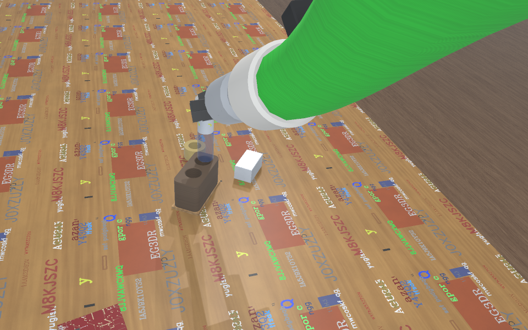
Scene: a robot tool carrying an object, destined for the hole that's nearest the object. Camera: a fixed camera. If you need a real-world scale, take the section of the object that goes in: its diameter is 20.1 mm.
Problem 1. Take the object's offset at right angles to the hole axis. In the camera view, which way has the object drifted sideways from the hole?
To the right
